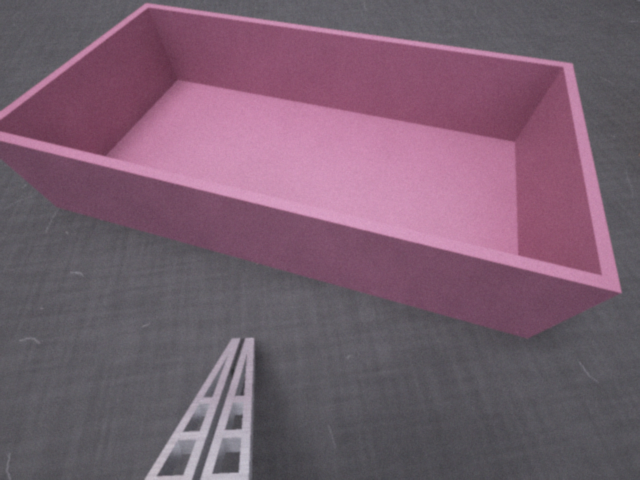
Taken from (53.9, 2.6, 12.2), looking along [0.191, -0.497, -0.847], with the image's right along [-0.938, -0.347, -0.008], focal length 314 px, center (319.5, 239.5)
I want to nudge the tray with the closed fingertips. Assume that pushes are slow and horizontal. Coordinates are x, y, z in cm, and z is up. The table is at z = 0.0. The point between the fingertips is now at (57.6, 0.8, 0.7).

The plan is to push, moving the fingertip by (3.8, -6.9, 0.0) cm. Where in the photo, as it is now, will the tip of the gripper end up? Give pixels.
(240, 180)

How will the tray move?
It slides, and turns clockwise by about 20° (seen from above).

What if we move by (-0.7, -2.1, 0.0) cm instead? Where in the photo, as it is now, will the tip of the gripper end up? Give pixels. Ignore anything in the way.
(284, 296)
